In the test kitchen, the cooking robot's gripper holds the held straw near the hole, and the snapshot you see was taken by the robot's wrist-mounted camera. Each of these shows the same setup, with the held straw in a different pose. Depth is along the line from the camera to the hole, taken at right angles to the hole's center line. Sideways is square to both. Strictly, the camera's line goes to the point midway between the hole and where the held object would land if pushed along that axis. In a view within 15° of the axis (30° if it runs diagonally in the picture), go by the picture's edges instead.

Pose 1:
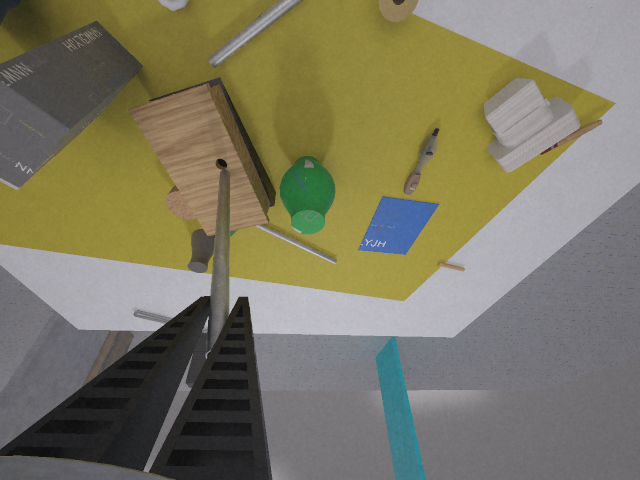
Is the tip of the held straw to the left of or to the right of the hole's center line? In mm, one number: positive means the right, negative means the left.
2.4

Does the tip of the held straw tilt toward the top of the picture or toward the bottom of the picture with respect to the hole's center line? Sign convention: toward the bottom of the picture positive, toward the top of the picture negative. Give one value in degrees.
1

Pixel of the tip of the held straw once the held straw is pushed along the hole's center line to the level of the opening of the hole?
(226, 172)

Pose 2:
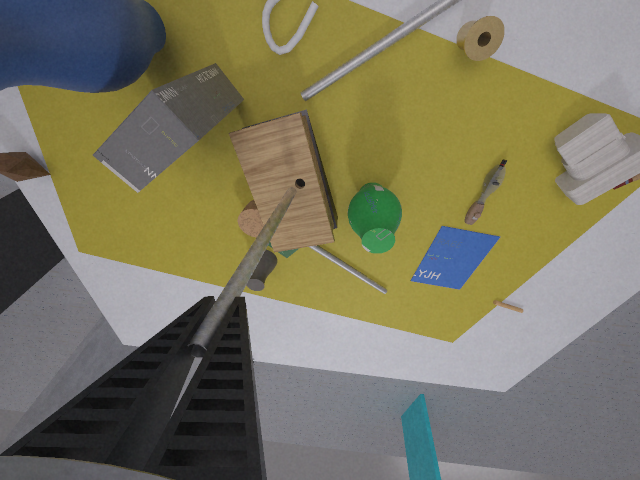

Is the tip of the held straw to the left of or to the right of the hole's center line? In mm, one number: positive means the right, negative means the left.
-5.0

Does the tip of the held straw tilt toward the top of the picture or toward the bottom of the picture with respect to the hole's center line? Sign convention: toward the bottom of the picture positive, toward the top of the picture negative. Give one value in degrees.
-1

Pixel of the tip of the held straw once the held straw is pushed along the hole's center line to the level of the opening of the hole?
(294, 187)

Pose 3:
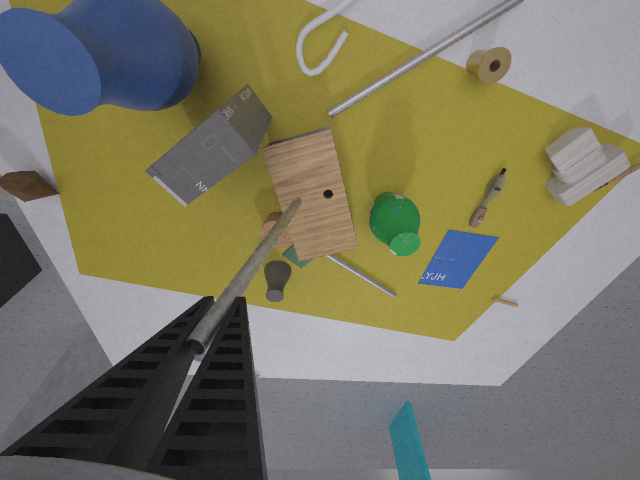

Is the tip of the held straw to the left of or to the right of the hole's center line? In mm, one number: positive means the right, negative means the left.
-24.9

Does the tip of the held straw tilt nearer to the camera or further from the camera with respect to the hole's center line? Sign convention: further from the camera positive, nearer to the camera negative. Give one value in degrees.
-1

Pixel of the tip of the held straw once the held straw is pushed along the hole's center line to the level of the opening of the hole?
(299, 194)

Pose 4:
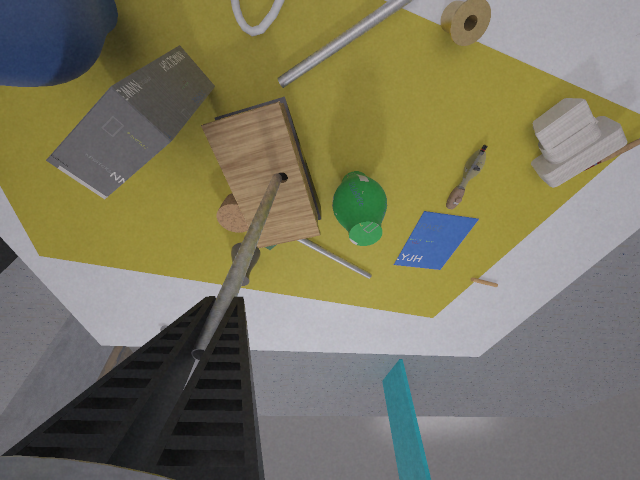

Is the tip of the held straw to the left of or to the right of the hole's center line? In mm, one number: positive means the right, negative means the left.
-3.5

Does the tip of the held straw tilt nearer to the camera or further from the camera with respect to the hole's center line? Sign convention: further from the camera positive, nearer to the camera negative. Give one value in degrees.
-1

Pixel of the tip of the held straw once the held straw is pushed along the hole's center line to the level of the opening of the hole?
(277, 177)

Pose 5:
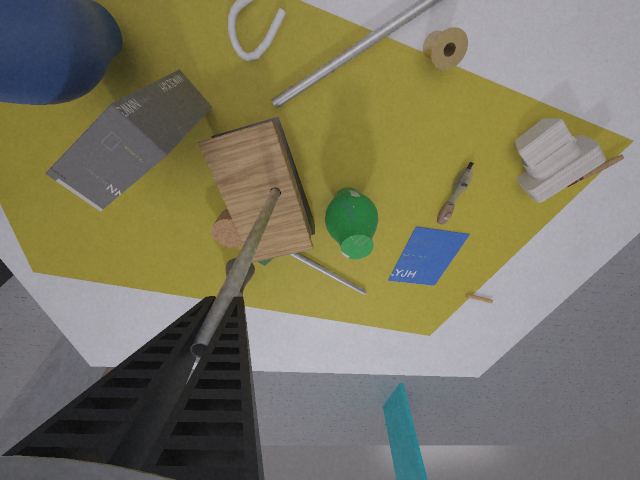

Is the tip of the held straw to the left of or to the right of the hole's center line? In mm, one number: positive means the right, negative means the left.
0.0

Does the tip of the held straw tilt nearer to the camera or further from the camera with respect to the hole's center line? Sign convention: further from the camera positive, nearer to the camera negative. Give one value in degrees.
0

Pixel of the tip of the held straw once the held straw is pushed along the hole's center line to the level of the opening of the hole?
(275, 192)
